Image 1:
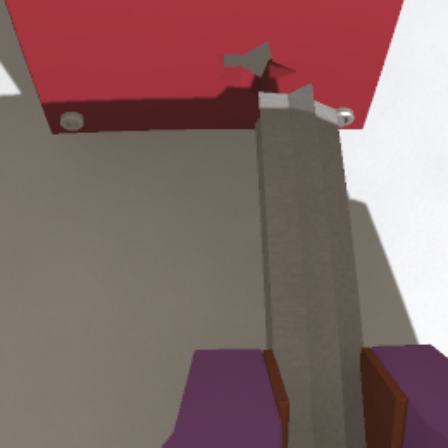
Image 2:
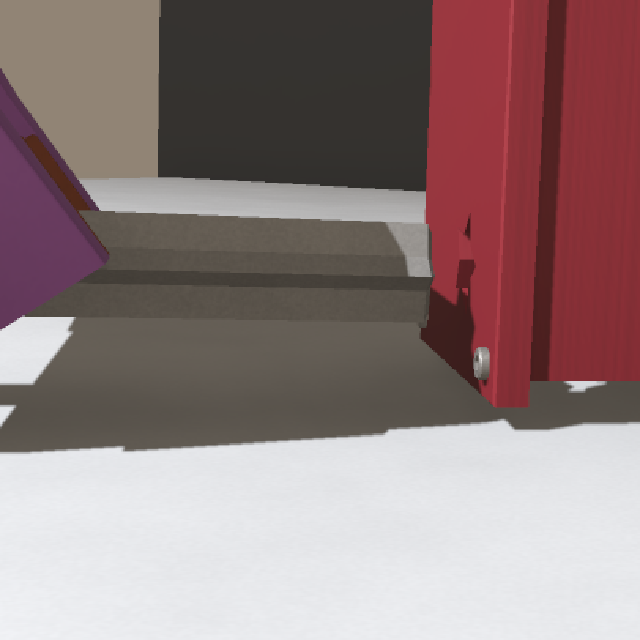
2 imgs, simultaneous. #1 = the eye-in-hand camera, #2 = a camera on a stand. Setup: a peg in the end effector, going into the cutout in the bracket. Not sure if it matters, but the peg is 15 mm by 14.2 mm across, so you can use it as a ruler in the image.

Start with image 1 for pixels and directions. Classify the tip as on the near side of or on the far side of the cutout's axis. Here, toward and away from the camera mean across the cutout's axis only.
Far side
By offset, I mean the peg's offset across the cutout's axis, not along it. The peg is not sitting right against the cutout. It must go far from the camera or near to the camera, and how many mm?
Near to the camera, by 2 mm.
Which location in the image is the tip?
(292, 105)
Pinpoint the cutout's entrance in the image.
(250, 71)
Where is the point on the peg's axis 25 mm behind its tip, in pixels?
(303, 231)
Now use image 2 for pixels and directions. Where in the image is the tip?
(428, 271)
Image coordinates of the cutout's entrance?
(465, 261)
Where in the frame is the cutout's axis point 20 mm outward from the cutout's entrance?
(337, 257)
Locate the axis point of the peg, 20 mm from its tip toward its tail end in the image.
(293, 267)
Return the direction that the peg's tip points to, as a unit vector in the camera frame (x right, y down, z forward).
[0.95, 0.02, 0.30]
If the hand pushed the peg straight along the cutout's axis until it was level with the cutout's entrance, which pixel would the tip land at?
(473, 272)
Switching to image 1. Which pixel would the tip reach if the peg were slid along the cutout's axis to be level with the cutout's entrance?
(289, 75)
